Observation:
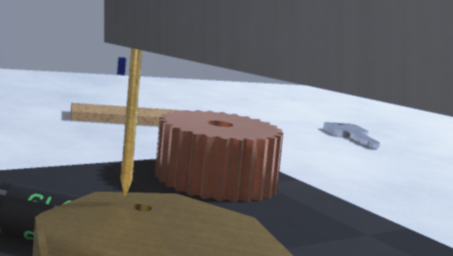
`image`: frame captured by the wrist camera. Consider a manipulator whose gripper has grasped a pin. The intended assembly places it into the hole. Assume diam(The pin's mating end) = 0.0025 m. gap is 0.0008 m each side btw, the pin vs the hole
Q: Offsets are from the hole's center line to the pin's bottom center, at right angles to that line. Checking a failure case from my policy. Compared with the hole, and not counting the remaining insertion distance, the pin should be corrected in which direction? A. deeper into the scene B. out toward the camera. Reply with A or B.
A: B
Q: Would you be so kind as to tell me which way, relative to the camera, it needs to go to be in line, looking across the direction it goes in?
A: Toward the camera
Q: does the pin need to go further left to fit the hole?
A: no
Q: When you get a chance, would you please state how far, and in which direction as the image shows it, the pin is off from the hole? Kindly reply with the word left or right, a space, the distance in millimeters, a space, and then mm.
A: left 3.9 mm
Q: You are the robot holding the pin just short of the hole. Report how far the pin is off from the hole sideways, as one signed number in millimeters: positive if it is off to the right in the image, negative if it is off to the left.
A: -3.9 mm
